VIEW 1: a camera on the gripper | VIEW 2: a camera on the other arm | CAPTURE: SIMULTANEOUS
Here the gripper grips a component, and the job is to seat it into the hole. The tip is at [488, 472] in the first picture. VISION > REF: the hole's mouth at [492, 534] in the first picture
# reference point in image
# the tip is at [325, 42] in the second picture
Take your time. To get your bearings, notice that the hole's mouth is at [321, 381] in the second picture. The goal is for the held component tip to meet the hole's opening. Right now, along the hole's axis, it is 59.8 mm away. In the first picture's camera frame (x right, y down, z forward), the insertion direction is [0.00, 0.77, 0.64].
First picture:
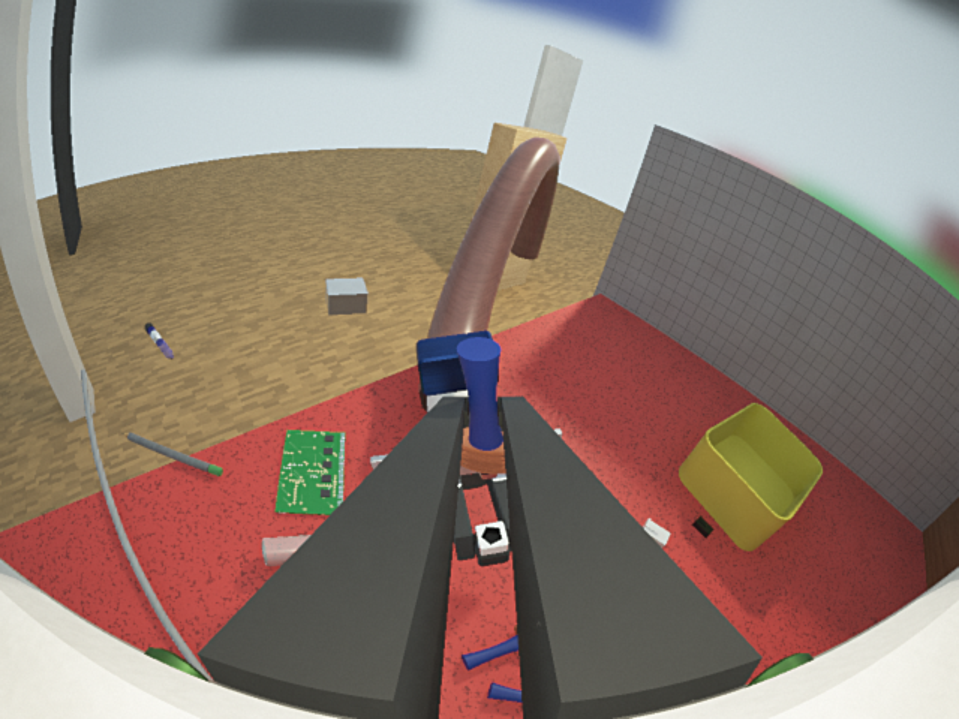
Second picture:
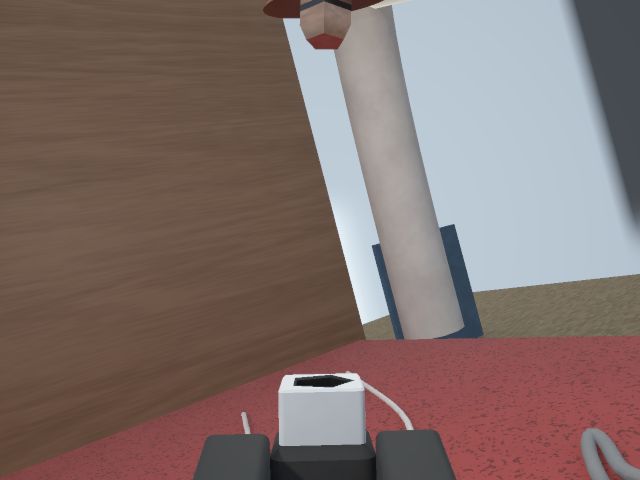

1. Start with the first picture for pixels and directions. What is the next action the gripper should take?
Tilt the component's rear end 2° to the right and 3° away from the viewer, pivoting on its tip. Twist it 23° anticlockwise, as seen from its rear end. Shift the component 2.0 mm to the right and 0.9 mm away from the viewer. Then guide it straight in.
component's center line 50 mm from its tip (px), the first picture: [481, 382]
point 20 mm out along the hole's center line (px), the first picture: [492, 517]
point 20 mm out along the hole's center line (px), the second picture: [318, 264]
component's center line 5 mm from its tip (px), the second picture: [326, 15]
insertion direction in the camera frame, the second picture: [0.02, 1.00, -0.06]
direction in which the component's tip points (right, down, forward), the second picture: [-0.03, 1.00, -0.09]
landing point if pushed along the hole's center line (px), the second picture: [333, 380]
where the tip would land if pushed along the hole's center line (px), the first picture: [487, 536]
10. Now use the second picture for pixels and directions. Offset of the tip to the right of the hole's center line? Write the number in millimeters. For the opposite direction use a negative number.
2.1
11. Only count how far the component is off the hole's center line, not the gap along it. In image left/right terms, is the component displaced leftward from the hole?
No
